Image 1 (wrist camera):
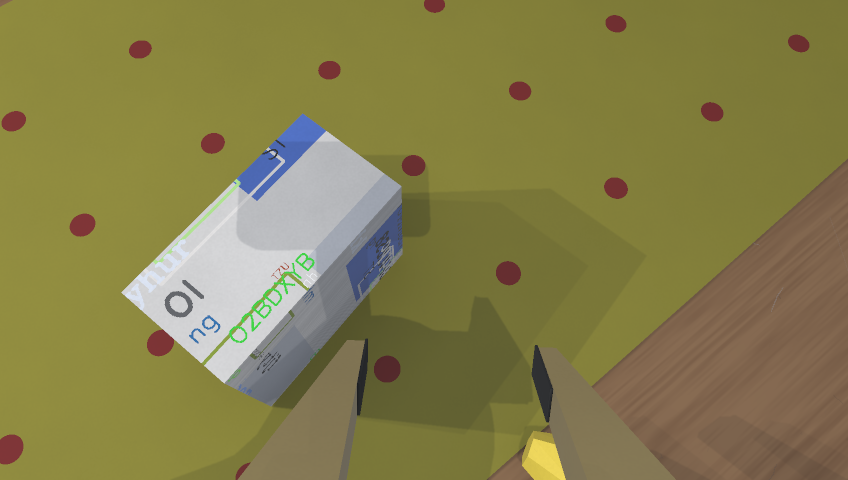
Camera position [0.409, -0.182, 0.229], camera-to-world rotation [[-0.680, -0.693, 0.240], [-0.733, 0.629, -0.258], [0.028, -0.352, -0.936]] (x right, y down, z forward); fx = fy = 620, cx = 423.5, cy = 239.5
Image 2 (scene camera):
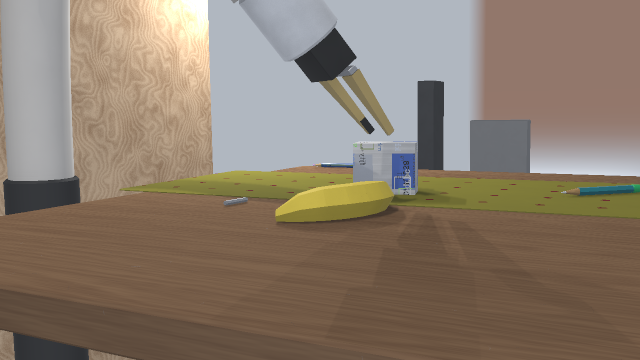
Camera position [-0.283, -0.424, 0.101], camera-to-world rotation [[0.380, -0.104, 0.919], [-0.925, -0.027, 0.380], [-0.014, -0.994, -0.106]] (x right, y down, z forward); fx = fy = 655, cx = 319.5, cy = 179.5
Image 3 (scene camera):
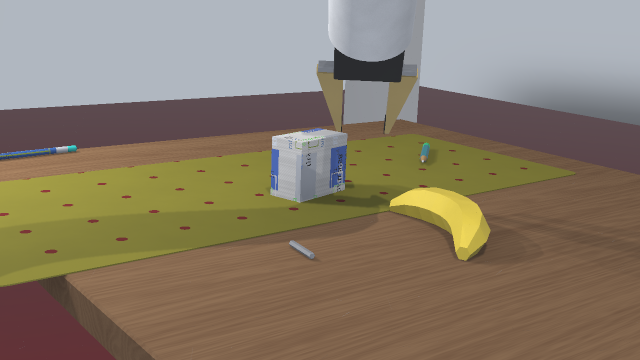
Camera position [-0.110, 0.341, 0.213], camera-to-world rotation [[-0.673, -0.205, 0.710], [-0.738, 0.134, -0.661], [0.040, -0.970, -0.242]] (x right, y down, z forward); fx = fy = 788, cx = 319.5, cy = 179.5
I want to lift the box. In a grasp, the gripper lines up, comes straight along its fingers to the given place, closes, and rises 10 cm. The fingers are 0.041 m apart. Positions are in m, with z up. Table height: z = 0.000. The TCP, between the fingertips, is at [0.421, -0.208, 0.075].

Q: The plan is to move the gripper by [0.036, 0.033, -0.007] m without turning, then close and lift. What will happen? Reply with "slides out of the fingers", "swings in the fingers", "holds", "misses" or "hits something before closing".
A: misses
